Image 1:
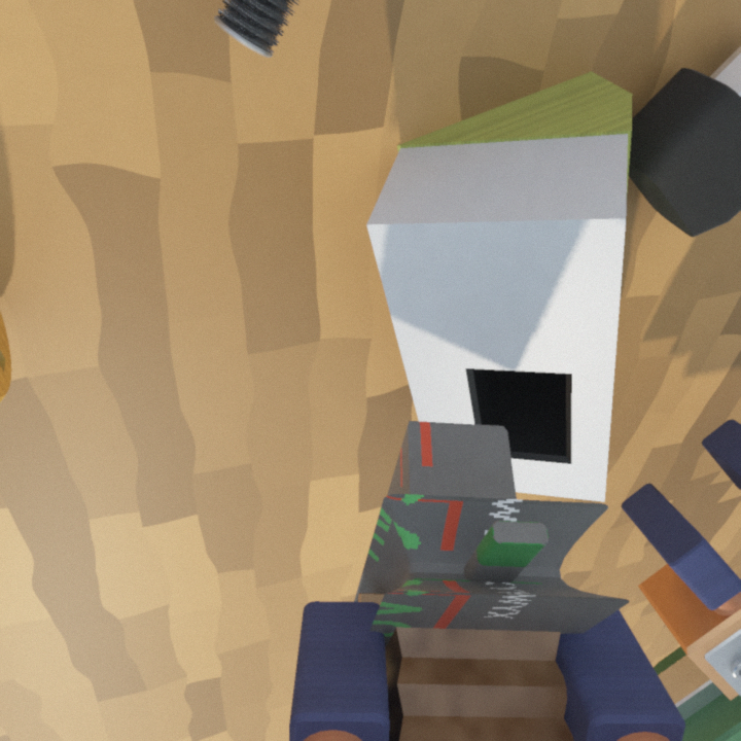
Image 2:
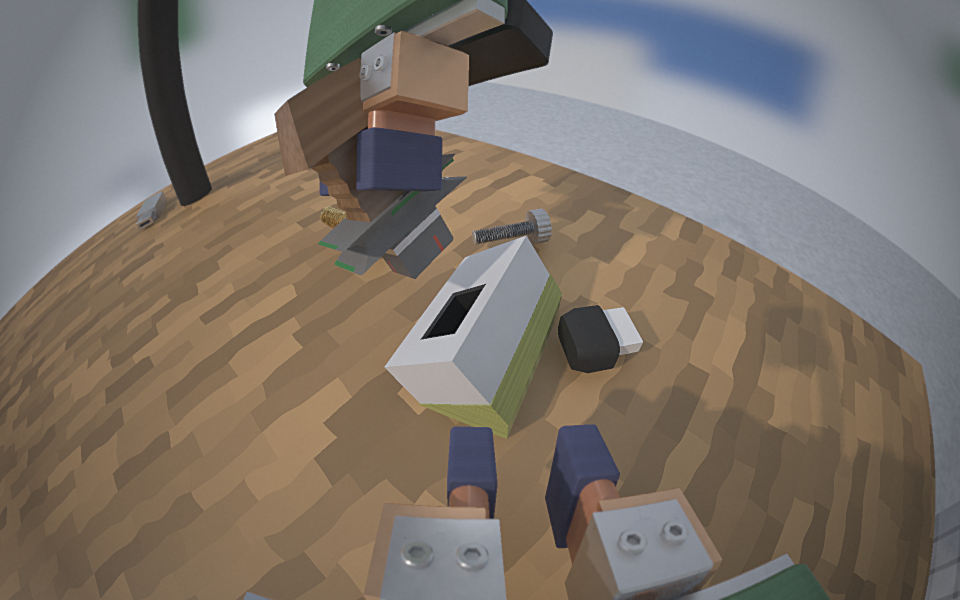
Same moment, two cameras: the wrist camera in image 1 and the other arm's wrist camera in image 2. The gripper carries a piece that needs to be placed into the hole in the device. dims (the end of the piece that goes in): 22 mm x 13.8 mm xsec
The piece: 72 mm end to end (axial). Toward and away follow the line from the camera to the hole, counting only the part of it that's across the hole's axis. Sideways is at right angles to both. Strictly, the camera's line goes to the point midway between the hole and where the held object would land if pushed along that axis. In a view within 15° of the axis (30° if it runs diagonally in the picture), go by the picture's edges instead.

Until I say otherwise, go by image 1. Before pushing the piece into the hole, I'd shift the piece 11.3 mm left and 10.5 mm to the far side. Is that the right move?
Not yet. That move goes the wrong way. Tilt the piece's tail end 15° left and 5° to the near side, pivoting on its tip. Roll it 19° counterclockwise, as seen from its tail end. Shift the piece 11.3 mm right and 10.5 mm to the far side. Then slide it straight in.
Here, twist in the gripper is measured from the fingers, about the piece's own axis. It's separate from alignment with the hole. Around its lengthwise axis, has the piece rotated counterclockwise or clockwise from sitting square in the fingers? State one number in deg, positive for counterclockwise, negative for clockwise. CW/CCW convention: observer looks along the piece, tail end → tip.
-4
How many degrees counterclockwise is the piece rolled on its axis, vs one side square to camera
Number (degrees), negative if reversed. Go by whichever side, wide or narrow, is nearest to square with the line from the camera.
-13
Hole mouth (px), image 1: [521, 418]
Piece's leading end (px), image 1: [441, 458]
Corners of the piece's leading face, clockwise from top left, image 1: [409, 420], [502, 426], [468, 490], [389, 486]
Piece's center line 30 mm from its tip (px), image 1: [456, 677]
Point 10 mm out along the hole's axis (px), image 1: [514, 465]
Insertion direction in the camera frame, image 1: [0.26, -0.74, 0.63]
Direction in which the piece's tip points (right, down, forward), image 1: [0.00, -0.81, 0.58]
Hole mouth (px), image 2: [453, 311]
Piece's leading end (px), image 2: [424, 256]
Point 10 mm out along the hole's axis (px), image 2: [437, 289]
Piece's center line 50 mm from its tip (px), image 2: [350, 141]
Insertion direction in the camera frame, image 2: [0.53, 0.74, 0.41]
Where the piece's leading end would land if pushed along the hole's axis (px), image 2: [451, 293]
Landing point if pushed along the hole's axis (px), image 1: [462, 368]
